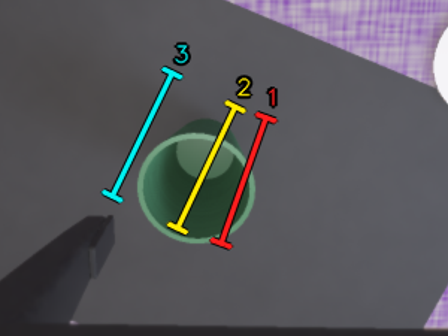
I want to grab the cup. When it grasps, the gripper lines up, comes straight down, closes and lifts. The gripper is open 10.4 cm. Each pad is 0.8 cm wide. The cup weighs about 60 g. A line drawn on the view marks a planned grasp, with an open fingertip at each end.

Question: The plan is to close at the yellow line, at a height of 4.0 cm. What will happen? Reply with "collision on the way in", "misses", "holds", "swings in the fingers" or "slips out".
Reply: holds
